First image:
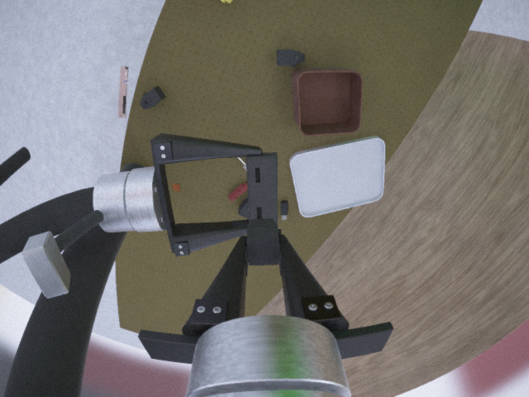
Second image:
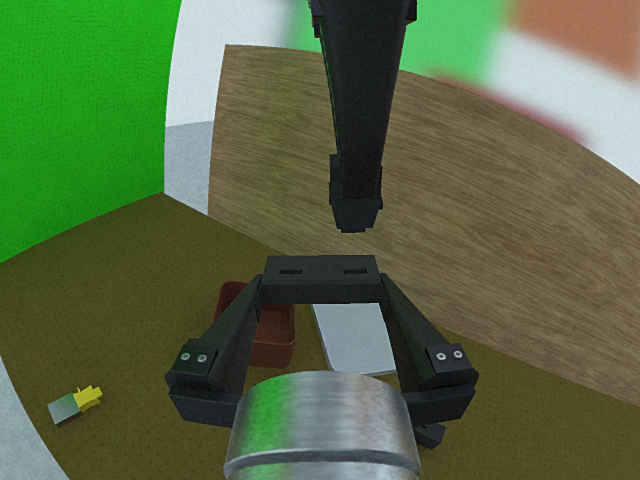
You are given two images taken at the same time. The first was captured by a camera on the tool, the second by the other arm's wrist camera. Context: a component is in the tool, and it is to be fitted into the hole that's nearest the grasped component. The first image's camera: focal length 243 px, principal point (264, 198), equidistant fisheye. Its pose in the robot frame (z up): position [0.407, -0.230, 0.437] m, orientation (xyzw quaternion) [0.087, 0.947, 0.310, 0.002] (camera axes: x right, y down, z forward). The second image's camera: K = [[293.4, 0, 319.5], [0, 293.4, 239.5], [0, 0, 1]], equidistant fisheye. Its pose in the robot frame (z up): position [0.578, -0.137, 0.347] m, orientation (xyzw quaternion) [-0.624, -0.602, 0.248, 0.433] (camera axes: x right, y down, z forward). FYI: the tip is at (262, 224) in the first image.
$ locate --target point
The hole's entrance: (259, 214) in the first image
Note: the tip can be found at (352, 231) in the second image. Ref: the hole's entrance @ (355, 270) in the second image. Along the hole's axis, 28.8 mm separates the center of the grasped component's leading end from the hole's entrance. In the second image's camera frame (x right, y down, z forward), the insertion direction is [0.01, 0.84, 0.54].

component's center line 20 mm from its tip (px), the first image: (262, 235)
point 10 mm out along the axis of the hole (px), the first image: (259, 218)
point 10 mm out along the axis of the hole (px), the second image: (356, 258)
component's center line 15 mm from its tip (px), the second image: (353, 209)
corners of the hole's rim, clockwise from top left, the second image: (343, 268), (366, 268), (367, 272), (343, 273)
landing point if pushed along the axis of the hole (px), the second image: (350, 267)
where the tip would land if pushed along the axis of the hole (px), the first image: (262, 211)
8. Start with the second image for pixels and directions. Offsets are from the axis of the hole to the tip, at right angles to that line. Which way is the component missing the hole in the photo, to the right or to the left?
It's missing it to the left.
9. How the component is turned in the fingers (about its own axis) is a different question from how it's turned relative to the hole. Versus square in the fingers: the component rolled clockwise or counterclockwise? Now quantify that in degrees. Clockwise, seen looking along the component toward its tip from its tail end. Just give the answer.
0°
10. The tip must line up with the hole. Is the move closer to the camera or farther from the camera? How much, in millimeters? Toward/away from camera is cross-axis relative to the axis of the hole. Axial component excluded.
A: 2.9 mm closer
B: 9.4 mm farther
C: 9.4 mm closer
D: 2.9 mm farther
A
